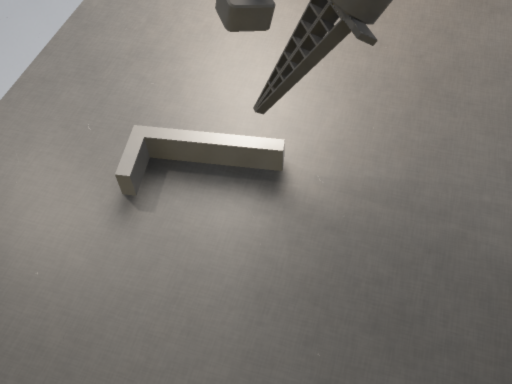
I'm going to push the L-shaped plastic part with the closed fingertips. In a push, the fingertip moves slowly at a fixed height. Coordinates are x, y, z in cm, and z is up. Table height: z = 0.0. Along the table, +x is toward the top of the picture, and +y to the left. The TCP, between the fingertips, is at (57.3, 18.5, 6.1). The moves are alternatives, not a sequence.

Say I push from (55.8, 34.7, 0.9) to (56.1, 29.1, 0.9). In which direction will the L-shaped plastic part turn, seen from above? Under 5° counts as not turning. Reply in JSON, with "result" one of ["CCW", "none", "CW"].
{"result": "none"}

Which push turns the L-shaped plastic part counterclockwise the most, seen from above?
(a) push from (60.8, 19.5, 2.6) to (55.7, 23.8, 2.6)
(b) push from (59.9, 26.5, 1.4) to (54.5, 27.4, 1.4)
(b)

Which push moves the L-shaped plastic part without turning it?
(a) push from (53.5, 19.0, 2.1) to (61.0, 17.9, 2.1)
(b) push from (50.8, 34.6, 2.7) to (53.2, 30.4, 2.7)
(b)

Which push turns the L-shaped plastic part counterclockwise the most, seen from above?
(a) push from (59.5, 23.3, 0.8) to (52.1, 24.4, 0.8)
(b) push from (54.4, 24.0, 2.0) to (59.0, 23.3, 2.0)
(b)

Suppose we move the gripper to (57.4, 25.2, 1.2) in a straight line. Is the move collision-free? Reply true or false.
false

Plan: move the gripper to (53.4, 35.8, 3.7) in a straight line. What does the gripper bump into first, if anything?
Nothing

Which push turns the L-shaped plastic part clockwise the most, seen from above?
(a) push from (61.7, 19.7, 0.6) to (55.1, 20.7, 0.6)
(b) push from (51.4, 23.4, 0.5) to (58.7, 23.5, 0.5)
(a)

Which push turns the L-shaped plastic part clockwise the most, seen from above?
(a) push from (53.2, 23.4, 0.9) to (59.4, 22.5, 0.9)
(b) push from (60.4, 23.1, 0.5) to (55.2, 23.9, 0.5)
(b)

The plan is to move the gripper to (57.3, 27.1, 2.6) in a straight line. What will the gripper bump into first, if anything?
The L-shaped plastic part

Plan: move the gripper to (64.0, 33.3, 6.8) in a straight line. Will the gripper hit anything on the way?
No.

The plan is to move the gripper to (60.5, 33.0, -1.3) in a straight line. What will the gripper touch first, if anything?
The table
